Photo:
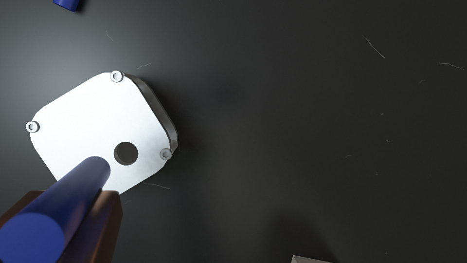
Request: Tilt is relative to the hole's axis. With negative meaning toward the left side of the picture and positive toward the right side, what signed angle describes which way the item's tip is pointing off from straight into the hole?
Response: -9.3°
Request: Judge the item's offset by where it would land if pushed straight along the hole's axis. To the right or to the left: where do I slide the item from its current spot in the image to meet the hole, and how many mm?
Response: To the right, 3.1 mm
